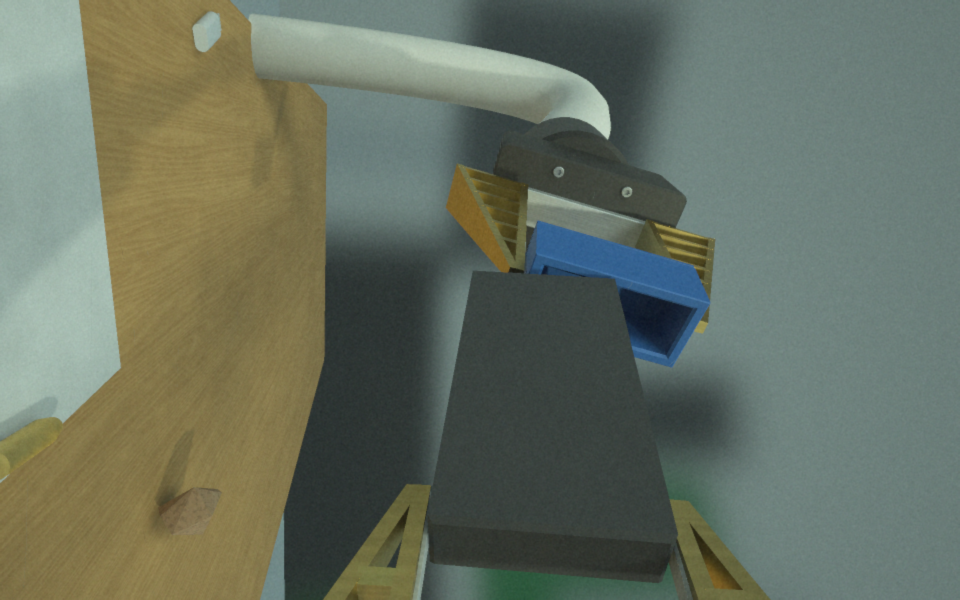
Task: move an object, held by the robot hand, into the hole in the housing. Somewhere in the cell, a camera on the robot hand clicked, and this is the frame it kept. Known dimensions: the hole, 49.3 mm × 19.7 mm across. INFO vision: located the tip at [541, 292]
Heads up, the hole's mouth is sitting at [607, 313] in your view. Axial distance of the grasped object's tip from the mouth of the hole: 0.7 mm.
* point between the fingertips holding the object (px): [545, 499]
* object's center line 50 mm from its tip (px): [544, 399]
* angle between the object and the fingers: 4°
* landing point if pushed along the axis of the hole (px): [541, 291]

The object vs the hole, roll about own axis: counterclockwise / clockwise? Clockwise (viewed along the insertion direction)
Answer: counterclockwise

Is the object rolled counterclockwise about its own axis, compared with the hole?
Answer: yes

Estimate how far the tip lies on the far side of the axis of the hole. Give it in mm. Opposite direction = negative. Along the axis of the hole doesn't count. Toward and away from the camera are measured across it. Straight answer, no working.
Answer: -10.3

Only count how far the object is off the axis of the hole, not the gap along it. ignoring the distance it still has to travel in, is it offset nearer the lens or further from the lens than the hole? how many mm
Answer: nearer the lens, 10.3 mm

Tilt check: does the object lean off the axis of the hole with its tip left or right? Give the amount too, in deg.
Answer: left, 1°

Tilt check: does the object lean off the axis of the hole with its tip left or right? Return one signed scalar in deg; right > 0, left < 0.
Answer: -1

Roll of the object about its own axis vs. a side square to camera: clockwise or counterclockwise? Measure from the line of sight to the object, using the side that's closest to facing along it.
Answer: clockwise

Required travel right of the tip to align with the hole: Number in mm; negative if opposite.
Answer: 20.3
